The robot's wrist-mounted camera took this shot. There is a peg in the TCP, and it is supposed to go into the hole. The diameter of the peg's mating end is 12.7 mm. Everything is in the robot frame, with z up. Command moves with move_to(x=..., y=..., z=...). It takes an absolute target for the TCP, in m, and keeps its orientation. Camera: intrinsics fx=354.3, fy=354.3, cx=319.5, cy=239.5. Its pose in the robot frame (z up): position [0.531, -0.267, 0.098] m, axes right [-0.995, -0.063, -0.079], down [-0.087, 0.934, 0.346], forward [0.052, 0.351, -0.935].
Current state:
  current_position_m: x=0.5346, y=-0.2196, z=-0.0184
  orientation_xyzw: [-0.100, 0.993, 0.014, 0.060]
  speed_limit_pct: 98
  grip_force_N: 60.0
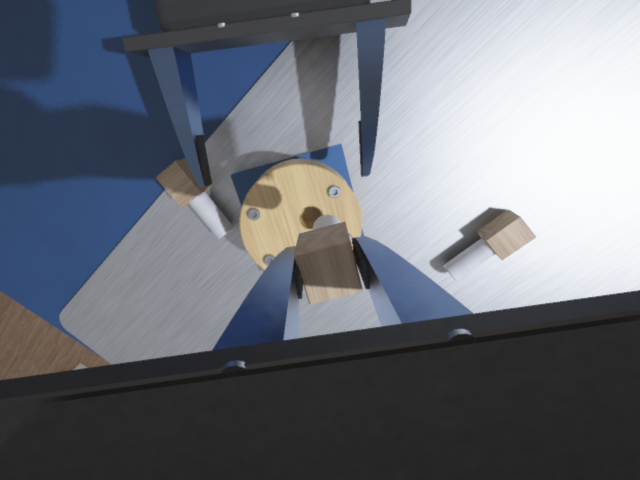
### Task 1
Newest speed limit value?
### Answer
98%

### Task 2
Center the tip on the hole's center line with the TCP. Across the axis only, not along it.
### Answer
move_to(x=0.5407, y=-0.2122, z=-0.0174)
